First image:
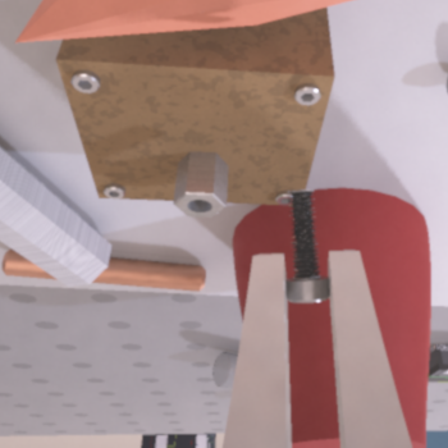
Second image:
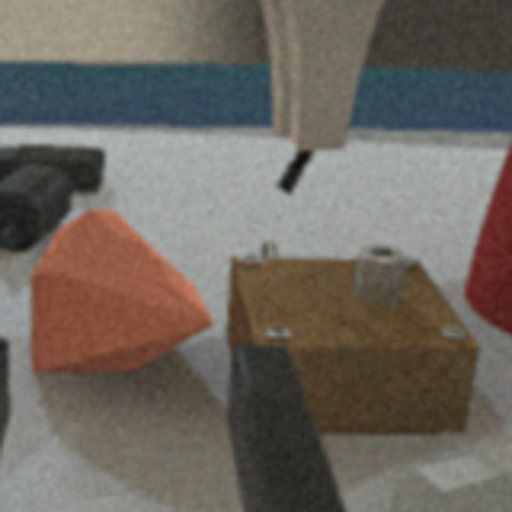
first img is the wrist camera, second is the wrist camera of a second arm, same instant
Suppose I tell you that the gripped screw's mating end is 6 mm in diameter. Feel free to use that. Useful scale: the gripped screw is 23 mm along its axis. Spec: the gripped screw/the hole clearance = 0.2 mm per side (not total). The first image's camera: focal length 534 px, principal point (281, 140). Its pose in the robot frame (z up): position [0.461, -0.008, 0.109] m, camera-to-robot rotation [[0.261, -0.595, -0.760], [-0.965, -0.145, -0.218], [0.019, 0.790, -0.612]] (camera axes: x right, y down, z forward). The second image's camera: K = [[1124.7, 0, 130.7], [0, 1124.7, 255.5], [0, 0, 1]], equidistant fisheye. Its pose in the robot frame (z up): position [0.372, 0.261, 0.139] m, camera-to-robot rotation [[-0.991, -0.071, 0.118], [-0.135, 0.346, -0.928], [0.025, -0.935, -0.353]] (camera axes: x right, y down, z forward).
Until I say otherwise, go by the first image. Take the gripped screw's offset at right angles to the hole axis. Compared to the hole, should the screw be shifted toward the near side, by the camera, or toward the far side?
Toward the far side, 23 mm.
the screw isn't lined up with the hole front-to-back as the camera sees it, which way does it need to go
back, away from the camera
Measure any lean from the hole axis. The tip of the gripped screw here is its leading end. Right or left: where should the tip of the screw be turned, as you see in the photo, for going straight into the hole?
right
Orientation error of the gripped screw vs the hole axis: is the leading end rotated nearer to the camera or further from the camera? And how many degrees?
nearer, 29°
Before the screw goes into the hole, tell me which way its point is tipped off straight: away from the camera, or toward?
Toward
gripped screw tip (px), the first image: (300, 190)
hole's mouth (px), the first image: (199, 206)
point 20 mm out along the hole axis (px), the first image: (193, 279)
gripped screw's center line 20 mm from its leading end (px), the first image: (307, 285)
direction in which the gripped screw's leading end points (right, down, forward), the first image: [-0.07, -0.99, 0.14]
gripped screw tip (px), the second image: (282, 190)
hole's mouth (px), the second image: (382, 252)
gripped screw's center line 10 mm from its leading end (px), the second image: (301, 160)
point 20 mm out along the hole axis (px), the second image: (390, 180)
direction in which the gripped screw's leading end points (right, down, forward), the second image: [-0.50, 0.84, 0.20]
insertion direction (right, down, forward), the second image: [-0.03, 0.94, 0.35]
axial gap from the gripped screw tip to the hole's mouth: 9 mm
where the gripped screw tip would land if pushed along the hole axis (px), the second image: (280, 222)
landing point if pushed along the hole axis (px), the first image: (299, 155)
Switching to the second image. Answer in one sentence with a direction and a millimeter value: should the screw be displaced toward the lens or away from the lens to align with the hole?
It should be displaced 17 mm toward the lens.
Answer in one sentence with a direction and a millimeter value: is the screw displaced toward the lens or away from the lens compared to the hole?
It is displaced 17 mm away from the lens.
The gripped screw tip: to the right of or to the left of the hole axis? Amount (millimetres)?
left, 29 mm
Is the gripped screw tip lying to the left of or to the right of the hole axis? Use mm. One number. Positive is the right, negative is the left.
-29
